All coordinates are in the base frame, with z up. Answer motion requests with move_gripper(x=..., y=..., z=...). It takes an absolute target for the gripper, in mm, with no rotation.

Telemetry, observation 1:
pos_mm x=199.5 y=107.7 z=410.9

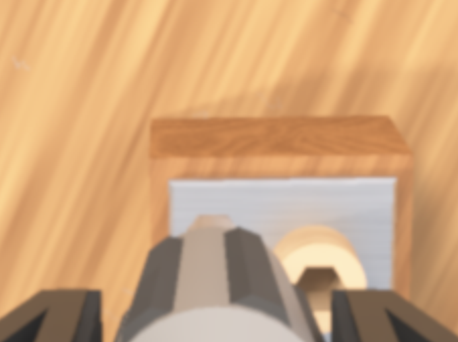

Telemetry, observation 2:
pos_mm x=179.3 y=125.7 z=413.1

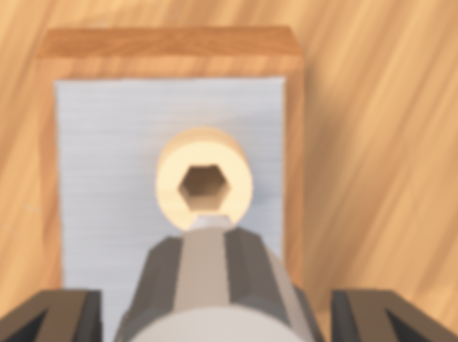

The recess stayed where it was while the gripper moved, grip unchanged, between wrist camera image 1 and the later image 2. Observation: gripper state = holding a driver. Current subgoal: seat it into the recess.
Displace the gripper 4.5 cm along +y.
move_gripper(x=179.3, y=170.7, z=413.1)
